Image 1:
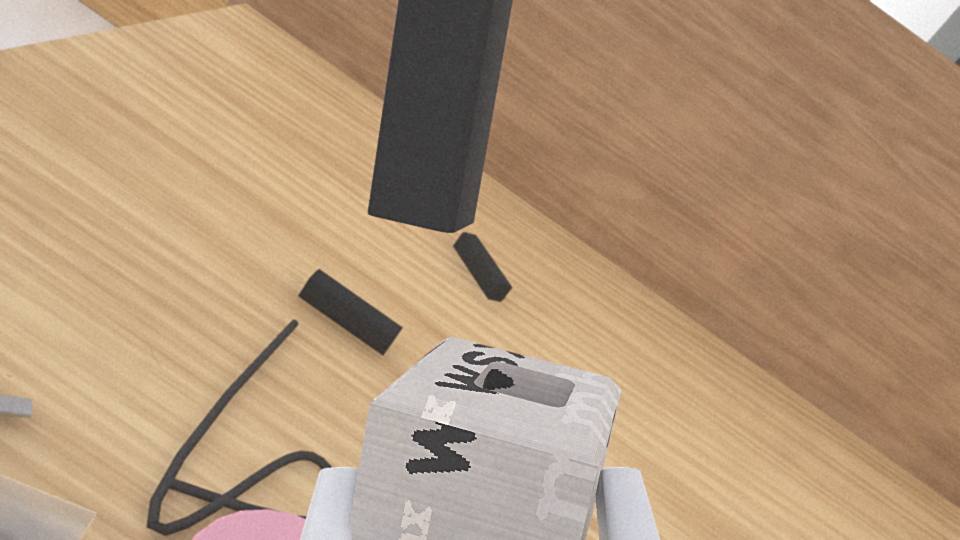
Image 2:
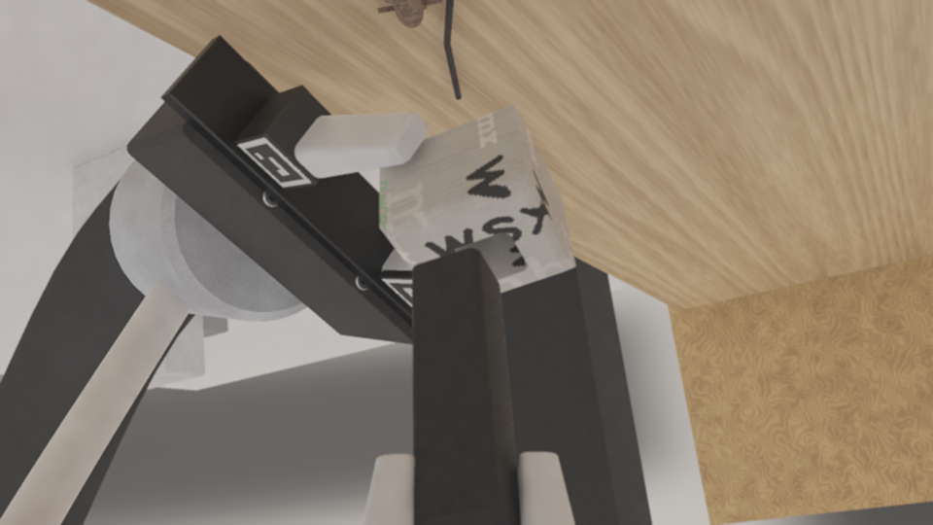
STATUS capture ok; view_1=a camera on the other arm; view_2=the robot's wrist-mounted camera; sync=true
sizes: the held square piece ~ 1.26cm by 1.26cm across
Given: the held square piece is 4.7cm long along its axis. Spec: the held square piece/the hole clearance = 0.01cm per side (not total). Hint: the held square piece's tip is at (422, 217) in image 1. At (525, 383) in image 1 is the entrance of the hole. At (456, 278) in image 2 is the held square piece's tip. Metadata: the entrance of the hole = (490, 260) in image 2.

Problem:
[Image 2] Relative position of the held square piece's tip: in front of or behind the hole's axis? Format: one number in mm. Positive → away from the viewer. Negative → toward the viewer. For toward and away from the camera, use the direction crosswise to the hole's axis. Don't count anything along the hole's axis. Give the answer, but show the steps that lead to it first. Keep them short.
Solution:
Image 2: tip at (456, 278), hole at (490, 260)
Image 1: tip at (422, 217), hole at (525, 383)
Let g be the gap along the axis, d the offset away from image 2's camera, and s the offset to the right in image 2
s ≈ -6.6 mm
In image 2 it looks 2.5 mm out along the axis: 0.74 g + 0.67 d + 0.02 s = 2.5
In image 1 it looks 19.3 mm out along the axis: 0.95 g - 0.15 d + 0.29 s = 19.3
Solving: g = 19.5 mm, d = -17.7 mm
Answer: -17.7

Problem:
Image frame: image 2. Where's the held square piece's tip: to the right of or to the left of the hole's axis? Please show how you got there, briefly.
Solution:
Tip at (456, 278), hole at (490, 260)
Gap along the axis ≈ 19.6 mm
Pushed straight in, it lands at (450, 200)
Its miss has a component of 33.5 px to the left
Scale that way ≈ 5.1 px/mm
Offset = 33.5 / 5.1 = 6.6 mm
Answer: Left

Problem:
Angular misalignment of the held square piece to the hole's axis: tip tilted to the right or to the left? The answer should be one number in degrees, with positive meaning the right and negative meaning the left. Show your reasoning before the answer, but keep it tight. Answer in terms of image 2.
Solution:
Tip at (456, 278)
30 mm back along its center line: (464, 428)
If it were straight, that would be at (468, 427)
The difference has a component of 4.5 px to the left
At about 6.64 px/mm, that's 4.5 / 6.64 = 0.7 mm
Its tail end leans asin(0.7 / 30) = 1° that way, so its tip points to the right
Answer: 1

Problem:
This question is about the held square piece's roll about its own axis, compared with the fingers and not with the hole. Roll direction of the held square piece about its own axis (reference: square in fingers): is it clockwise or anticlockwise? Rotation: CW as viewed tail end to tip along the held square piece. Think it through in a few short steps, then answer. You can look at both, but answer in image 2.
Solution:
Across its tip, its midline runs from (423, 288) to (490, 268)
Square in the fingers, that would run from (420, 279) to (492, 276)
So it's rolled about 22° anticlockwise
Answer: Anticlockwise
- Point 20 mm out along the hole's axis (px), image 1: (554, 245)
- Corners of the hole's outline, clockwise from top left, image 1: (492, 359), (576, 381), (563, 409), (470, 385)
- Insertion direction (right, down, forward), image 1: [-0.18, 0.96, 0.22]
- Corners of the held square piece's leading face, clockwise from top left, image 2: (408, 266), (476, 245), (503, 289), (438, 309)
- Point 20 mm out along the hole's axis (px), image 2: (499, 338)
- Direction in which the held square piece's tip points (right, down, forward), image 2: [-0.05, -0.74, 0.67]
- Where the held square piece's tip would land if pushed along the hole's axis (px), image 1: (398, 350)
